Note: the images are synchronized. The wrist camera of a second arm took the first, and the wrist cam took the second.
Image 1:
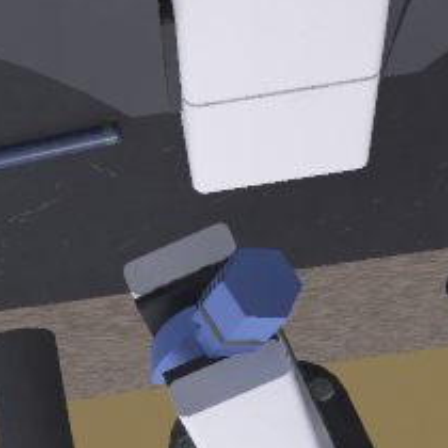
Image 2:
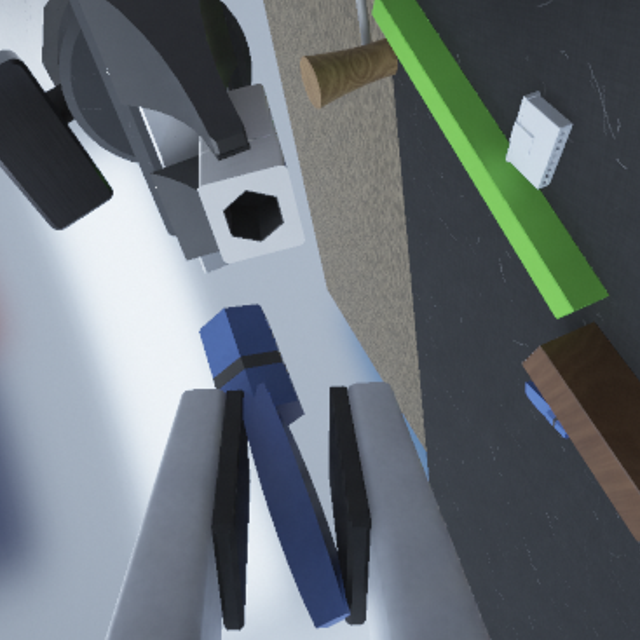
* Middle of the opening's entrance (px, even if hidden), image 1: (268, 116)
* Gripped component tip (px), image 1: (263, 282)
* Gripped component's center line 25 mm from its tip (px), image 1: (203, 349)
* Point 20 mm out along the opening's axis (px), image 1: (268, 225)
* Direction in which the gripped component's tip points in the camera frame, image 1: [0.26, -0.28, -0.92]
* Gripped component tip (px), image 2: (233, 324)
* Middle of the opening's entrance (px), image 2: (253, 216)
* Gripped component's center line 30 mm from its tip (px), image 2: (314, 557)
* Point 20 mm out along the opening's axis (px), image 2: (264, 289)
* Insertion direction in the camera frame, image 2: [-0.13, -0.54, 0.83]
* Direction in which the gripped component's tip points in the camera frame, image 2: [-0.35, -0.71, 0.61]
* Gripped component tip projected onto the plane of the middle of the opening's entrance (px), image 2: (227, 231)
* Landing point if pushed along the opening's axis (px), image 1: (261, 161)

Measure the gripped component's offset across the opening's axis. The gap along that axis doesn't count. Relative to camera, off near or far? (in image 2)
Far

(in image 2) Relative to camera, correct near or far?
Near

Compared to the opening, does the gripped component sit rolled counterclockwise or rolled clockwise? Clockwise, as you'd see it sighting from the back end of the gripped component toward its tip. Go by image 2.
Counterclockwise

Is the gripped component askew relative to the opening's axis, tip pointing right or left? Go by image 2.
Left

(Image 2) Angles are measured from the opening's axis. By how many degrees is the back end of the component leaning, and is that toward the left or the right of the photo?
12.5°, toward the right.

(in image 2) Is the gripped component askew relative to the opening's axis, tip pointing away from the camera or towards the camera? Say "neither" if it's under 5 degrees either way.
Towards

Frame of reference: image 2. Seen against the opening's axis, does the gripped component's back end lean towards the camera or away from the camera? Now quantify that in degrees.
Away, 16.4 degrees

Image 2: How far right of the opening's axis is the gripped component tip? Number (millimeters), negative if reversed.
-4.9

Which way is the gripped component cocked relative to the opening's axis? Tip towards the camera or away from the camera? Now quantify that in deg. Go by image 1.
Towards, 6.9 degrees
